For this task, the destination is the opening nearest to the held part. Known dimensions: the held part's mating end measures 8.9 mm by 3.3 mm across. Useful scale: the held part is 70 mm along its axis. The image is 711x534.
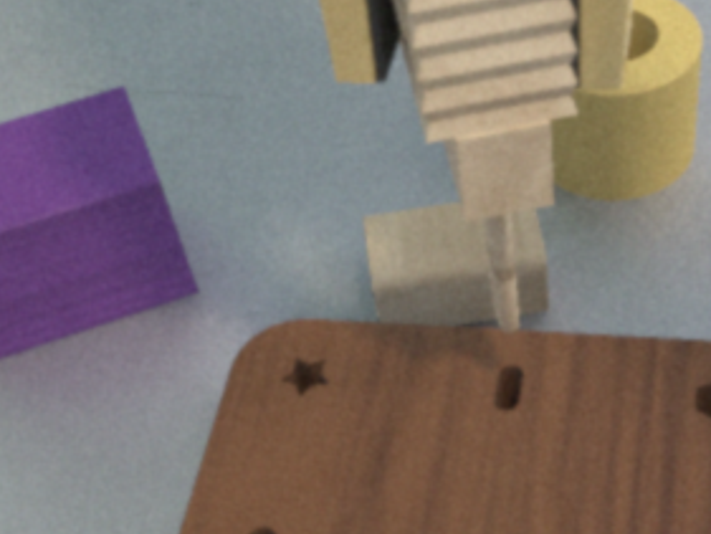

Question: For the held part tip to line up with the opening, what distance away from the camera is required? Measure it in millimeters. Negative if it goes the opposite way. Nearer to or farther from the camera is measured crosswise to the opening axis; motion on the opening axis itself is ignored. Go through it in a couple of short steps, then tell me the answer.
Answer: Bottom at (505, 313), opening at (508, 387)
Gap along the axis ≈ 15.6 mm
Pushed straight in, it lands at (511, 373)
Its miss has a component of 13.6 px away from the camera
Scale that way ≈ 4.48 px/mm
Offset = 13.6 / 4.48 = 3.0 mm
Answer: -3.0
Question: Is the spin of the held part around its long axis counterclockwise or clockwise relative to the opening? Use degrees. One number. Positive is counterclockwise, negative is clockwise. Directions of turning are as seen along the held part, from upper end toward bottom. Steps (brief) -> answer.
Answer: Across its bottom, its midline runs from (496, 315) to (515, 311)
Matched to the opening, that would run from (496, 312) to (515, 313)
So it's rolled about 19° counterclockwise
Answer: 19
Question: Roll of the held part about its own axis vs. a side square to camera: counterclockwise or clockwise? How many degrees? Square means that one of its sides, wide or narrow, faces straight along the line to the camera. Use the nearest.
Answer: Counterclockwise, 8°
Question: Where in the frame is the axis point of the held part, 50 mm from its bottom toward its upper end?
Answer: (484, 63)
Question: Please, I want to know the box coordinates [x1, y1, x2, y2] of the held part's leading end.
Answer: [493, 294, 518, 332]
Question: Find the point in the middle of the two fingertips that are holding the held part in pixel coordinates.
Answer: (485, 53)
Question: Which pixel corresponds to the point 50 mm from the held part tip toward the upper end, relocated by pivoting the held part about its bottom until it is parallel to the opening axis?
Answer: (484, 63)
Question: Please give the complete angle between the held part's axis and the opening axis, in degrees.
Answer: 0°
